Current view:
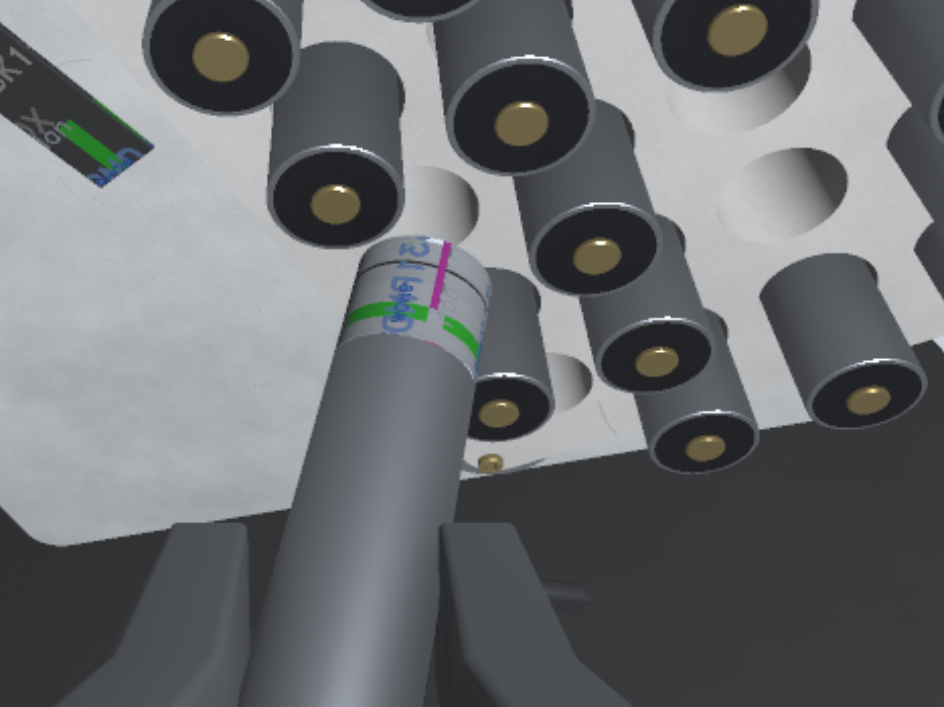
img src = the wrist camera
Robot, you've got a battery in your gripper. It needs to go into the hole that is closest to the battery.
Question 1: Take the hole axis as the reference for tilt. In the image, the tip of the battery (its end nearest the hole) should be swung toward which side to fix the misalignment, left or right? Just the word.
left
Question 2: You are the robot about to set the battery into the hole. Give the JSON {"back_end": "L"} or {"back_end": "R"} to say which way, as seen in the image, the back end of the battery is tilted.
{"back_end": "L"}
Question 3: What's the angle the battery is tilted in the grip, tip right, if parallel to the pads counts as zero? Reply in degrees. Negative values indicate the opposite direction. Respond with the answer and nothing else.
13
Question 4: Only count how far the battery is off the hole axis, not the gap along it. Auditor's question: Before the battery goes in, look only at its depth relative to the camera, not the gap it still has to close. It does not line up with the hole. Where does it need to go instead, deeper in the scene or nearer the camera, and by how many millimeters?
Deeper in the scene, 13.3 mm
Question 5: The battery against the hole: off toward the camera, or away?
toward the camera
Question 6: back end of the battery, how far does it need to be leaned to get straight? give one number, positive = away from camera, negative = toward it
-5°
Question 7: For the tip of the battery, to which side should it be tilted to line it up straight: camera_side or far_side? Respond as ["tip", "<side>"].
["tip", "far_side"]
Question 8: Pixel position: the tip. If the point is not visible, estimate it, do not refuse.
(424, 277)
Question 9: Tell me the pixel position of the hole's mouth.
(417, 213)
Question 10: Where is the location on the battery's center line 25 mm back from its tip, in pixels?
(393, 415)
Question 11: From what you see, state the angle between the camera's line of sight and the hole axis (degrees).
42
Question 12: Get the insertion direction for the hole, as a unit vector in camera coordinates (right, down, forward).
[0.00, -0.68, 0.73]
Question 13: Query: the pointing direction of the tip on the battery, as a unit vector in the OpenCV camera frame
[0.23, -0.74, 0.63]
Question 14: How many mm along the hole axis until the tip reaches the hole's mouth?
29.6 mm
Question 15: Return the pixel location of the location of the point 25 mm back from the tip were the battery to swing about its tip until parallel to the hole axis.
(435, 408)
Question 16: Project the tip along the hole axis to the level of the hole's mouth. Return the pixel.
(414, 158)
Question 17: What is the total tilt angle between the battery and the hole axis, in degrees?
15
